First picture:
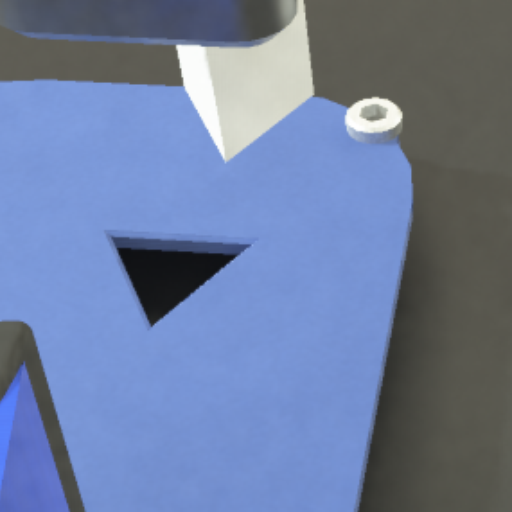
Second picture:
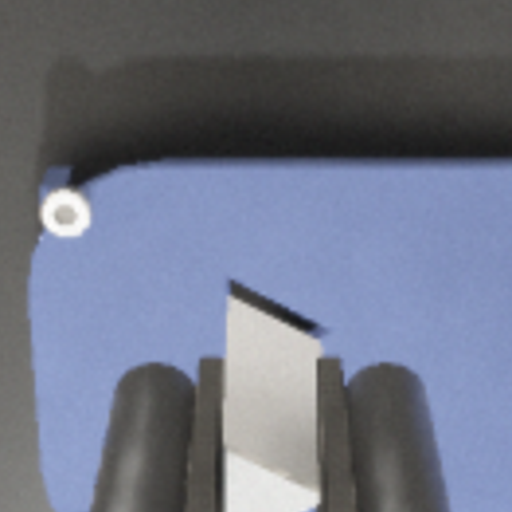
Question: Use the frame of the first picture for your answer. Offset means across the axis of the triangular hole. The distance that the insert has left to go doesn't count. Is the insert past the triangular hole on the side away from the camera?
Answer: No
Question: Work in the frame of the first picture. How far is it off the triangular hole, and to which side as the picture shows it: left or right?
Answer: 8.9 mm to the right
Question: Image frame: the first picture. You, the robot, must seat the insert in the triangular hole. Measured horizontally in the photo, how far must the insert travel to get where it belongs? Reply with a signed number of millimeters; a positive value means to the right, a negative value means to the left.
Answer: -8.9 mm
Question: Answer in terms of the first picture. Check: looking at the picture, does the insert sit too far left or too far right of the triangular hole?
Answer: Too far right
